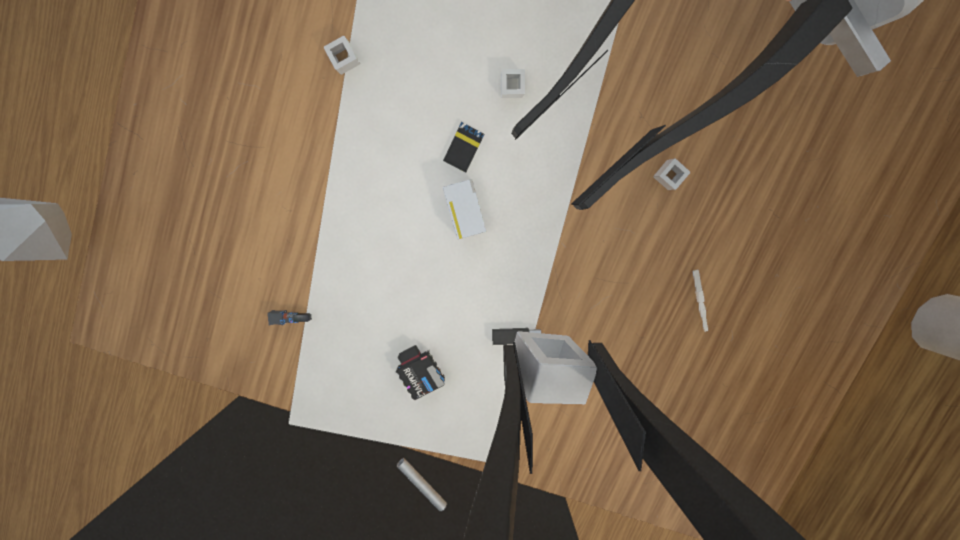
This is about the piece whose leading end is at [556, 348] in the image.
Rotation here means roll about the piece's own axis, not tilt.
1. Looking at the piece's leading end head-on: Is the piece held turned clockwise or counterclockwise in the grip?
counterclockwise

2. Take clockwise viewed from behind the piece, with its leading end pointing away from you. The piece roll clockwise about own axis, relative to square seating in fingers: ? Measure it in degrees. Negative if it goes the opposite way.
15
